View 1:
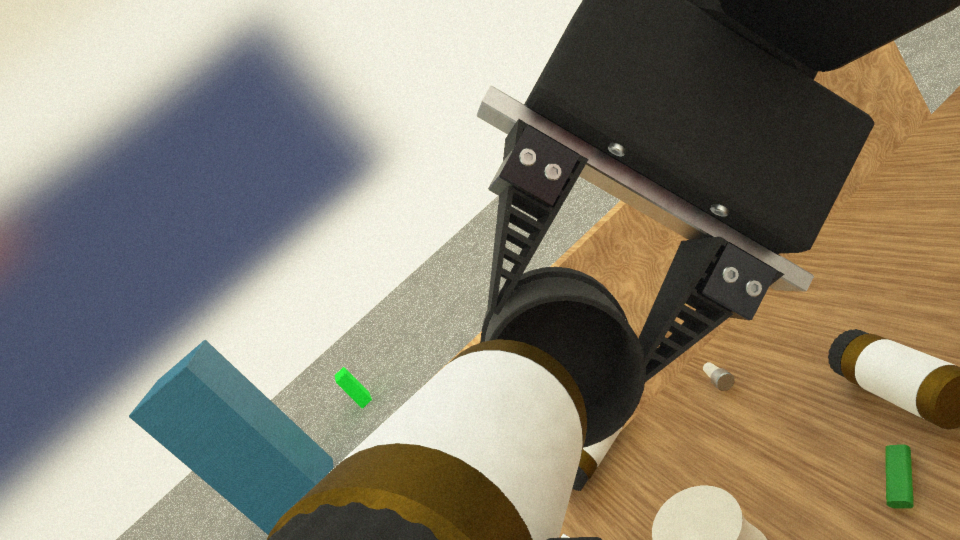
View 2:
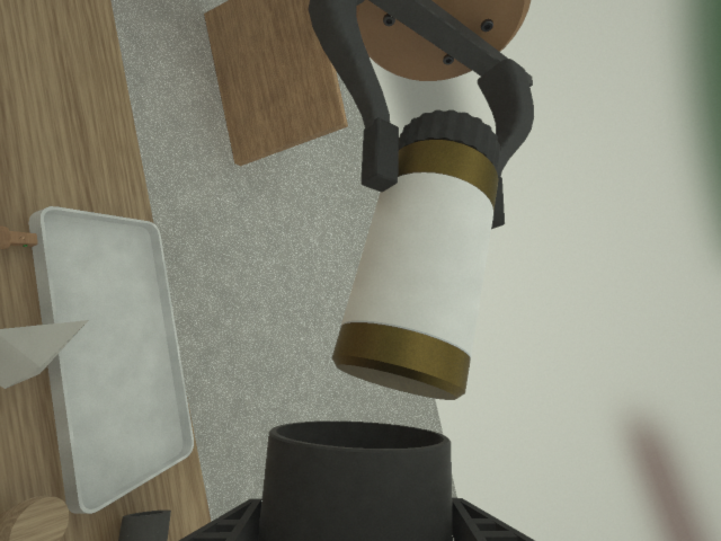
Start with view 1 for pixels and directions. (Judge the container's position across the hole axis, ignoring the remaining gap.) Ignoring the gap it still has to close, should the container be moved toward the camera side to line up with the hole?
Yes
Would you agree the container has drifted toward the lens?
No
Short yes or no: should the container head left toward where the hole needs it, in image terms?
No
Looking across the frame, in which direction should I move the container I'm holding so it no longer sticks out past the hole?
To the right.
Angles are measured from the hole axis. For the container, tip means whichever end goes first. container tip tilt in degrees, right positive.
14
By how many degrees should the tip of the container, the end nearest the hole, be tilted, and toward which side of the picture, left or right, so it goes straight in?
14° to the left
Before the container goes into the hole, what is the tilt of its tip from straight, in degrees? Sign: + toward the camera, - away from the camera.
-2°
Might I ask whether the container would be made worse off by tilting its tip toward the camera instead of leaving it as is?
No
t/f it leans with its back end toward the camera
true
